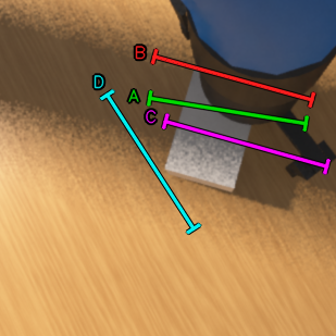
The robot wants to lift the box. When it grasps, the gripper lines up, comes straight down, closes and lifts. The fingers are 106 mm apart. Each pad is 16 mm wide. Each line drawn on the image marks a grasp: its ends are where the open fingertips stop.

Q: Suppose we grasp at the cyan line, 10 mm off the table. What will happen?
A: It slips out as the fingers close.
